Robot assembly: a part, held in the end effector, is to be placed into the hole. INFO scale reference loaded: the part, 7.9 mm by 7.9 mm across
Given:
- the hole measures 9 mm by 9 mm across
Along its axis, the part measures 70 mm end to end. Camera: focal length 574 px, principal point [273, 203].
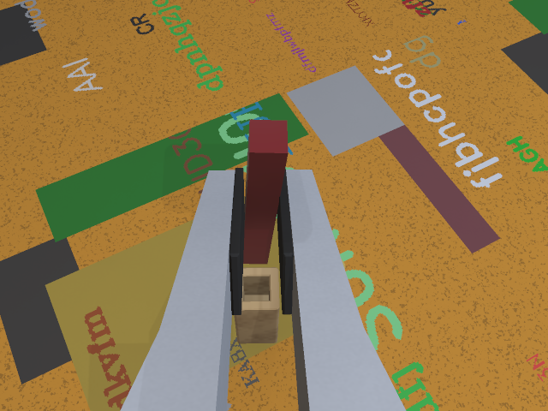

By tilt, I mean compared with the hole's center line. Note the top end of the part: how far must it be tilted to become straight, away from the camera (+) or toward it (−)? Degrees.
7.1°
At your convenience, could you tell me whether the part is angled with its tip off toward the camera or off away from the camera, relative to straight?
Away
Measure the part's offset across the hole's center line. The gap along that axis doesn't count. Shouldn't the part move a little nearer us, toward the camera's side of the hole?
Yes
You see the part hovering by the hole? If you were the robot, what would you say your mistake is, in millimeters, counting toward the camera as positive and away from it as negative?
-4.7 mm
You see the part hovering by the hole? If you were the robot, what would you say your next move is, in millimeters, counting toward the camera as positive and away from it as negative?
+4.7 mm
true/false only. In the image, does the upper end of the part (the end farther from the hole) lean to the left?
false
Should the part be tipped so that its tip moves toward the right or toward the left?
Its tip should move toward the right.
